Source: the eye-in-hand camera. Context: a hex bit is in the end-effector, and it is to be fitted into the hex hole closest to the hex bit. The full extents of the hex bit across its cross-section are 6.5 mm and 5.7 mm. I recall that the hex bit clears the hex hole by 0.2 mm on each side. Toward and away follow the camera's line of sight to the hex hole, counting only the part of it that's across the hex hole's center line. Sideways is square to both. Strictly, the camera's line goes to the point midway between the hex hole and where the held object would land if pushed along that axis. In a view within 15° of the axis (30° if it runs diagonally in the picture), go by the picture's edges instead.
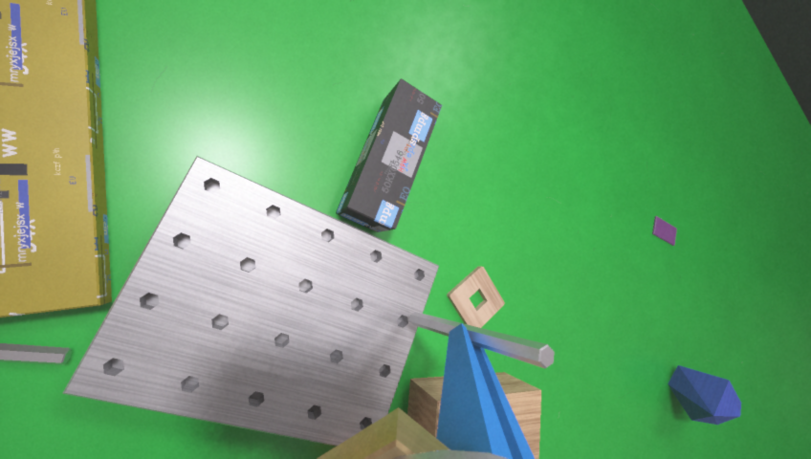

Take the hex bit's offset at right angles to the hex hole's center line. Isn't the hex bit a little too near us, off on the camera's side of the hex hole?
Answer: No

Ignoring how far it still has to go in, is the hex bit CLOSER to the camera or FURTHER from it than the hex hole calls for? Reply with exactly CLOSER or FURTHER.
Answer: FURTHER

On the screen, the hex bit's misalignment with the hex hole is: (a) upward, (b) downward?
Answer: (a) upward

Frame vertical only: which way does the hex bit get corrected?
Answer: Toward the bottom

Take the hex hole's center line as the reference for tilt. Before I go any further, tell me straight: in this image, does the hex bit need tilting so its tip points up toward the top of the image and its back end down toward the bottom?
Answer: Yes

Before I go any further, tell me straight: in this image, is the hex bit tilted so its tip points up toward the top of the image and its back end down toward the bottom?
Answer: No

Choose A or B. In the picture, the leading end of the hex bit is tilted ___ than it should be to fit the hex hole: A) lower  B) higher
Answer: A

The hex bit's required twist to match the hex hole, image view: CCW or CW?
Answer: CCW
